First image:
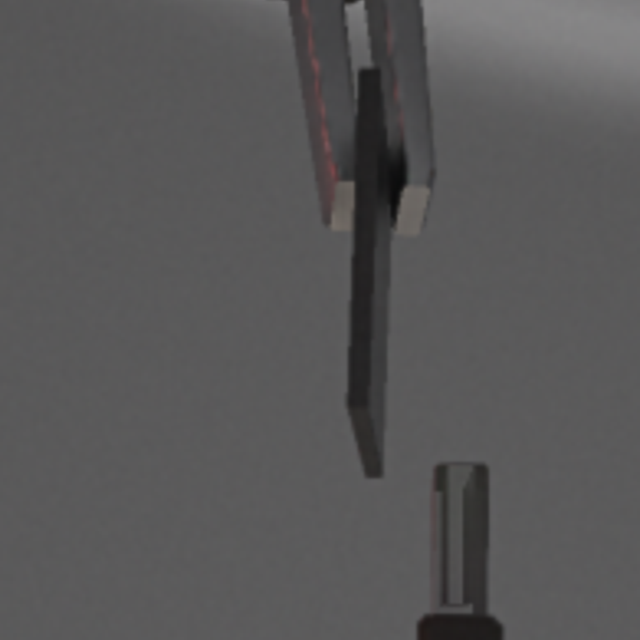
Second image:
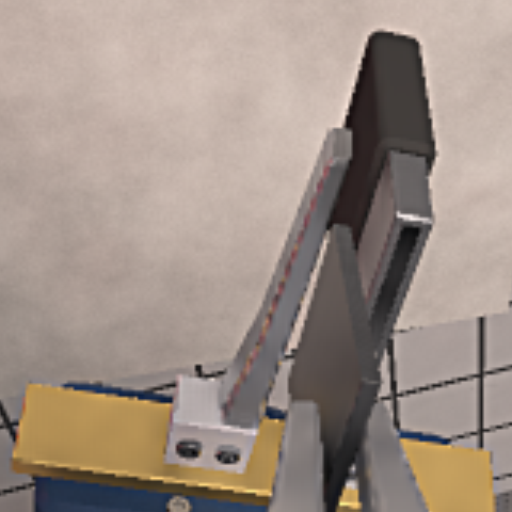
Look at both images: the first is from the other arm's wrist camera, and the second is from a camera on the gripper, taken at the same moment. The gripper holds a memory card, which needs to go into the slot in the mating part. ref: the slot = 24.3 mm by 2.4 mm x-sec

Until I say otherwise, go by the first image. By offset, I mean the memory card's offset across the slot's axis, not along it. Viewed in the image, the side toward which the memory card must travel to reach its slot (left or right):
Right

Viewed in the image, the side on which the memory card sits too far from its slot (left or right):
Left

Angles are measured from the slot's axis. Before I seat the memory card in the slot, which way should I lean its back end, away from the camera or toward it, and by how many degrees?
Toward the camera, by 9 degrees.

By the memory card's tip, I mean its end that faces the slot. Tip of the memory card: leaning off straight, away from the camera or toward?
Toward

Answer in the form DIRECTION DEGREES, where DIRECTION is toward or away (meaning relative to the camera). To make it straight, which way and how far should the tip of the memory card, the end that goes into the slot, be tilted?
away 9

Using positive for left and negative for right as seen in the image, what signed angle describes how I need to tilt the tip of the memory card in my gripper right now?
-2°
